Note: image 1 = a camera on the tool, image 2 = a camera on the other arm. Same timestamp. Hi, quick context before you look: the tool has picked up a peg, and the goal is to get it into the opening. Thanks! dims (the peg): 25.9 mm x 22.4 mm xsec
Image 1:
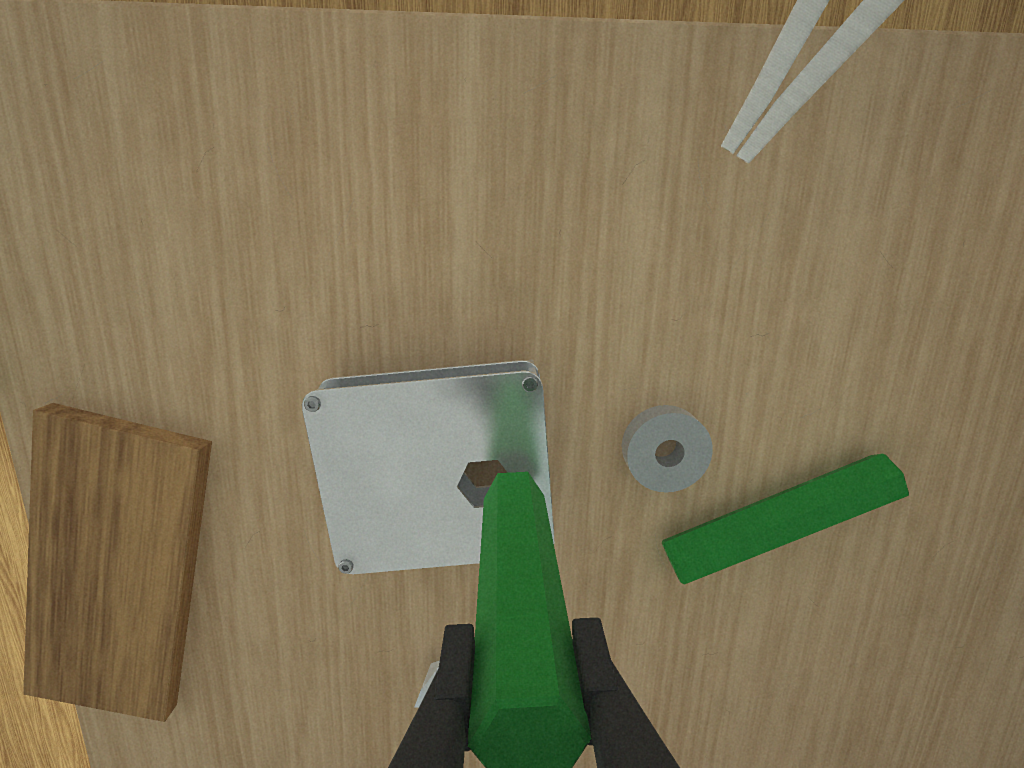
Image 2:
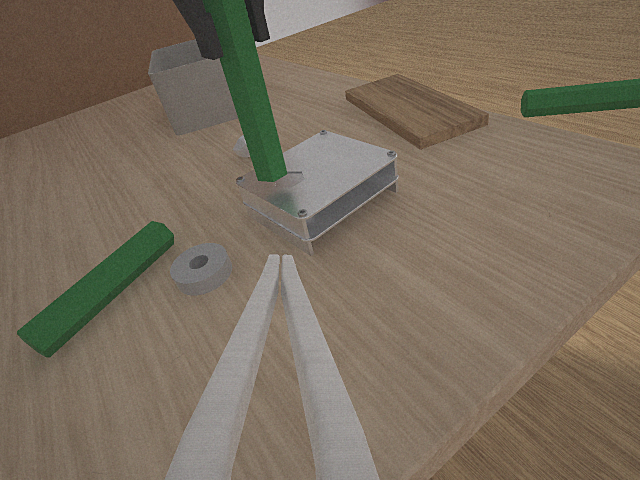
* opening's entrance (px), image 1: (485, 484)
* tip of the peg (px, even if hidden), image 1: (514, 495)
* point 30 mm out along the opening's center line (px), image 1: (483, 518)
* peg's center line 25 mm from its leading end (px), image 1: (515, 523)
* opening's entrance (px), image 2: (289, 179)
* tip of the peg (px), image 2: (272, 174)
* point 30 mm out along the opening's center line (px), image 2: (280, 144)
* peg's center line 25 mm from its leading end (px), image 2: (264, 144)
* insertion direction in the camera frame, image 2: [0.18, 0.75, 0.63]
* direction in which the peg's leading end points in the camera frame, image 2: [0.15, 0.73, 0.67]
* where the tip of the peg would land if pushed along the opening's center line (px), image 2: (275, 186)
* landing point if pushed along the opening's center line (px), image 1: (513, 483)
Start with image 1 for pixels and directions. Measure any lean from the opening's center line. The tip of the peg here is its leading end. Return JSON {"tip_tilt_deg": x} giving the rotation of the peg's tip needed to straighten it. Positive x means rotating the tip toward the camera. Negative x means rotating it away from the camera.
{"tip_tilt_deg": 3}
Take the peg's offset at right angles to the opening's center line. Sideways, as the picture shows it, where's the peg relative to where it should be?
Too far right
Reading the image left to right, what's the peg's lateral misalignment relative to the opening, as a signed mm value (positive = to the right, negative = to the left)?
+13 mm
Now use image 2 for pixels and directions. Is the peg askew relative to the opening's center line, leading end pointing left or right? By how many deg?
1° left
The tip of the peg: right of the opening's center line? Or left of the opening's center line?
left
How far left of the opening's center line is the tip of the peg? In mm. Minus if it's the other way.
+11
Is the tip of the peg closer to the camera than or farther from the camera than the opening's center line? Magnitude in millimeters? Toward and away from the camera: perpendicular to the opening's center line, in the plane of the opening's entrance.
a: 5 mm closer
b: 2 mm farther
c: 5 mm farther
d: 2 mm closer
a
